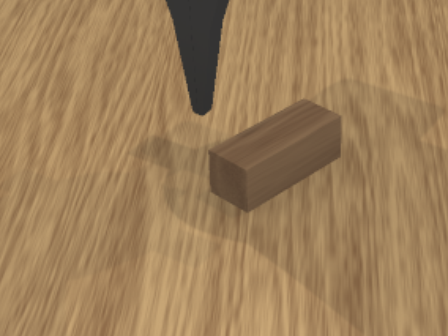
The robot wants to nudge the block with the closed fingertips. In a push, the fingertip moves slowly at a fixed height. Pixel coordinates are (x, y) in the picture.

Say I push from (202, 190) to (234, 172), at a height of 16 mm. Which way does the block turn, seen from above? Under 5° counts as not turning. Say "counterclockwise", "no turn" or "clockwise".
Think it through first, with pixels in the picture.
In the picture, it goes mostly right.
The center of mass is at (276, 153). Projected to the push's height, it's at (276, 147).
The push's line passes through the center of mass.
Pushing right, through the center of mass, slides it with almost no turn.
Answer: no turn
